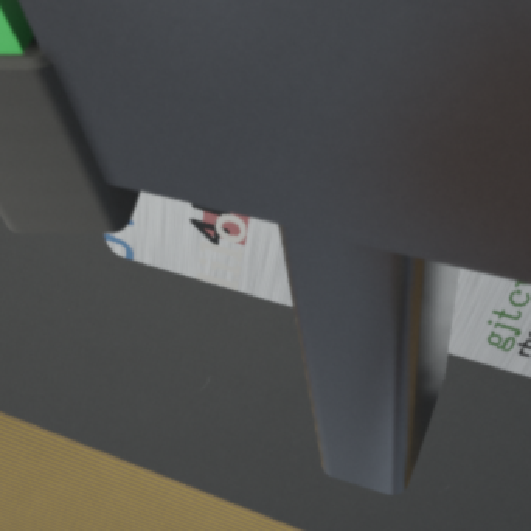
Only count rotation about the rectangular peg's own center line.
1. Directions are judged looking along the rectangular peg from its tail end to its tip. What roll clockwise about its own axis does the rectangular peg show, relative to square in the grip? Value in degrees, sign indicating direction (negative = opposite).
19
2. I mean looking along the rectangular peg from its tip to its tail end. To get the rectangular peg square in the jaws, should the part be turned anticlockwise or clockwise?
clockwise
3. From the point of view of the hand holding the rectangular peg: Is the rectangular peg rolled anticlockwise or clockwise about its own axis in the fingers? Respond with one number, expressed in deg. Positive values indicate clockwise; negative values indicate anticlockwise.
19
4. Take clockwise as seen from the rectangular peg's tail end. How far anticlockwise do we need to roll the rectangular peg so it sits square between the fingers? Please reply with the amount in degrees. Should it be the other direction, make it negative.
19
